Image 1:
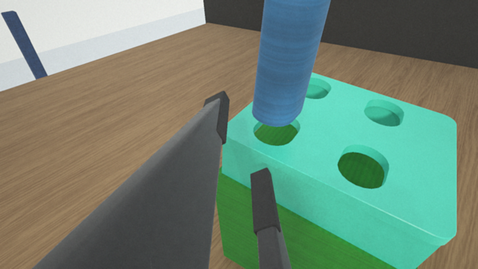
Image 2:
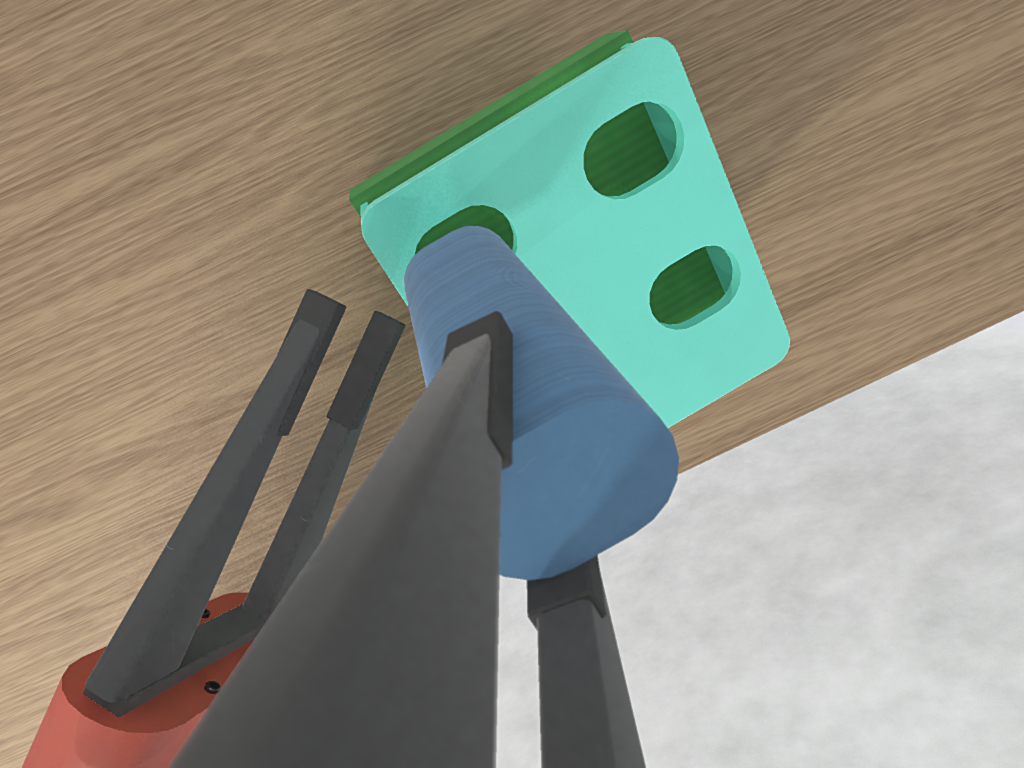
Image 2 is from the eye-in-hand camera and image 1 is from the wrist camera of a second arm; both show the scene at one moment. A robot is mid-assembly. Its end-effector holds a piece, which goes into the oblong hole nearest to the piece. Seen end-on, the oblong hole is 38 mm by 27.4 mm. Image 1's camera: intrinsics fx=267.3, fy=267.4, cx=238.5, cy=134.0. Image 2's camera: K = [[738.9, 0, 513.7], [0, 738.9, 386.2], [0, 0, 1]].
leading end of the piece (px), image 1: [277, 109]
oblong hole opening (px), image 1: [277, 127]
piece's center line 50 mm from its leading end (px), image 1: [292, 26]
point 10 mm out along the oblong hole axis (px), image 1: [279, 116]
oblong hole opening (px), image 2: [466, 252]
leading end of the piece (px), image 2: [458, 273]
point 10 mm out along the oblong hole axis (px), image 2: [470, 258]
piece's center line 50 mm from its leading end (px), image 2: [481, 319]
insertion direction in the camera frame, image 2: [-0.19, -0.38, 0.90]
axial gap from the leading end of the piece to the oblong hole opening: 19 mm
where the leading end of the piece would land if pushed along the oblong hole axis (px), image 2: [451, 261]
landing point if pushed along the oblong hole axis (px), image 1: [273, 132]
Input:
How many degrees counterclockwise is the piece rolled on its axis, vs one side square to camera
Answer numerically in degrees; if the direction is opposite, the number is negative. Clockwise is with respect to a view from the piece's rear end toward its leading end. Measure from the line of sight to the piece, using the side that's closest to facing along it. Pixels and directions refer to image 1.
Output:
-22
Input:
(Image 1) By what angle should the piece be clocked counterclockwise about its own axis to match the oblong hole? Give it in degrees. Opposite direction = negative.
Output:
+1
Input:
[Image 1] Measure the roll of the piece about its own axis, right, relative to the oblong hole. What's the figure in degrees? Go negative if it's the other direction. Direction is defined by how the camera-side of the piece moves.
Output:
-1
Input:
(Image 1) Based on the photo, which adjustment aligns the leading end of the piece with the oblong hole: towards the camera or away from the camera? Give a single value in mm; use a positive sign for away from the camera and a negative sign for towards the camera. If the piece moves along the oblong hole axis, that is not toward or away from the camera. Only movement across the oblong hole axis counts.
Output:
+6
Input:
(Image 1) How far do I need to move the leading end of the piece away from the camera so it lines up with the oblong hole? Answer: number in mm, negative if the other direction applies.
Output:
+6
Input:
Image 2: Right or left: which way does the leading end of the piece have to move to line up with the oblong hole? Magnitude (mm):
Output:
right, 5 mm
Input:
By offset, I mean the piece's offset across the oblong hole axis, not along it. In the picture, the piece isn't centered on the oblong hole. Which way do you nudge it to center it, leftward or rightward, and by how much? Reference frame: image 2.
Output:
Rightward, 5 mm
